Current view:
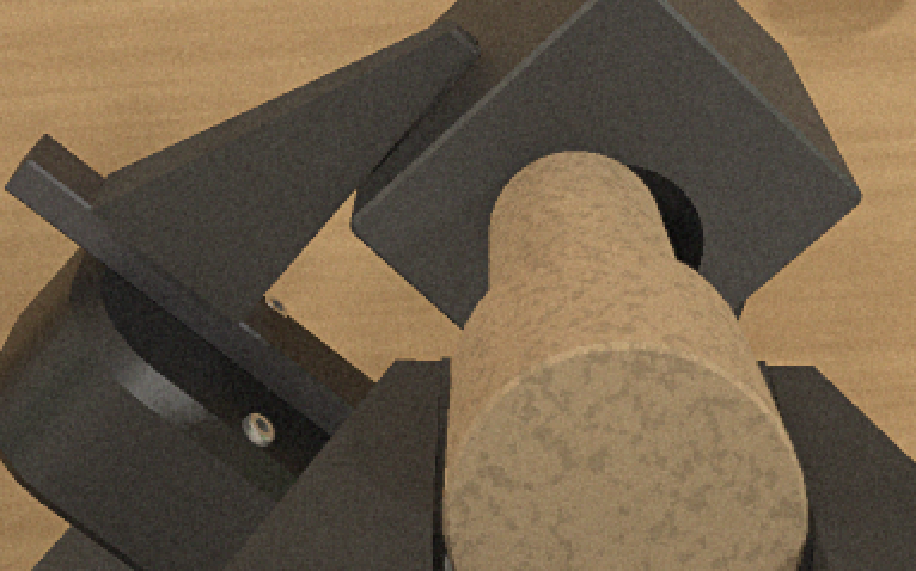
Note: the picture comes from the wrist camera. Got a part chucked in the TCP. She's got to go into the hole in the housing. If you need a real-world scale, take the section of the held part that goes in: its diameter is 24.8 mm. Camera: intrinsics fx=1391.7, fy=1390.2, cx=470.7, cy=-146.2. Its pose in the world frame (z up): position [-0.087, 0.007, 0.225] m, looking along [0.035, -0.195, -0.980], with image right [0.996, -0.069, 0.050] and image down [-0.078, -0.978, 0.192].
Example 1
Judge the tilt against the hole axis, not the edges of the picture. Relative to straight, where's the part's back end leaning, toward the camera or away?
It's leaning toward the camera.
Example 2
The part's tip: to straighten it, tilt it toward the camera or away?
Toward, by 9°.
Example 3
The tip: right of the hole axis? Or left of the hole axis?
left
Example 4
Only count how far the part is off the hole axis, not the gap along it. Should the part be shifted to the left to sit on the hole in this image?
No
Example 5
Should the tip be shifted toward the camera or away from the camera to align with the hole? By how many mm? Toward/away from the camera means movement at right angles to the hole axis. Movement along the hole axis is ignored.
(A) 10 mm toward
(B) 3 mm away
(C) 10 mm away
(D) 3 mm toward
B
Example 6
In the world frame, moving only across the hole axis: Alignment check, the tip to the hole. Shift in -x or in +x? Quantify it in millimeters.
6 mm +x
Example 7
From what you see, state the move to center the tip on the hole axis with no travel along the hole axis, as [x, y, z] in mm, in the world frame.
[5.9, -2.9, 0.3]
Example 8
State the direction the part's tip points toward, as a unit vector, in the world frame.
[0.05, -0.12, -0.99]
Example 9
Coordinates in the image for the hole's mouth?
[616, 244]
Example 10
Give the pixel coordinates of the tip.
[575, 235]
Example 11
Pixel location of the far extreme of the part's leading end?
[587, 318]
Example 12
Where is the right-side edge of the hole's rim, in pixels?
[703, 233]
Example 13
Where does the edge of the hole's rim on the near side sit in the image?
[605, 165]
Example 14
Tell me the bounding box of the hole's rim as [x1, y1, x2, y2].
[529, 165, 703, 321]
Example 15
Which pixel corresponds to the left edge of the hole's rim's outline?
[529, 255]
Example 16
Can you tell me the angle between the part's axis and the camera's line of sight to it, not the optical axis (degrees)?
20
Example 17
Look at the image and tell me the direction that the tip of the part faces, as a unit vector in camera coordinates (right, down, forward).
[0.01, -0.08, 1.00]
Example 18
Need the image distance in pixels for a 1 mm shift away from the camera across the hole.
6.2
